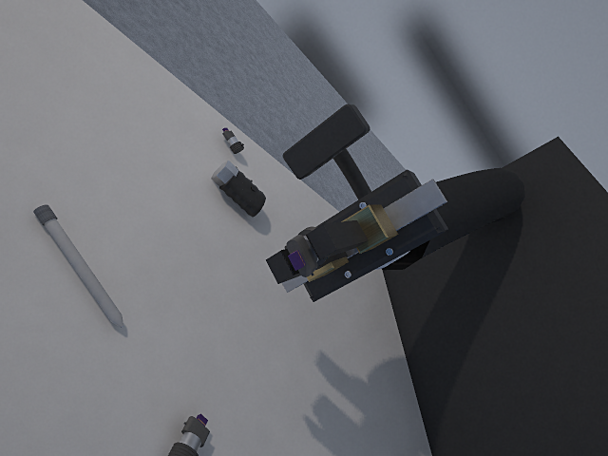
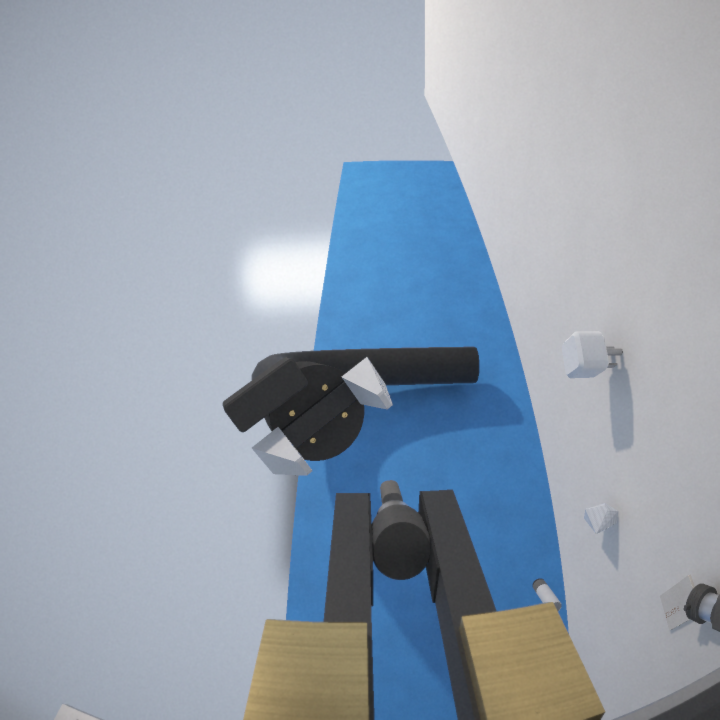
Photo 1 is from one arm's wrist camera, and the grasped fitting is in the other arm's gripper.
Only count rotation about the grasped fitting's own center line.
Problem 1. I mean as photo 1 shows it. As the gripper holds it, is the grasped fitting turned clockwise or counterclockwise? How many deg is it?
clockwise, 6 degrees
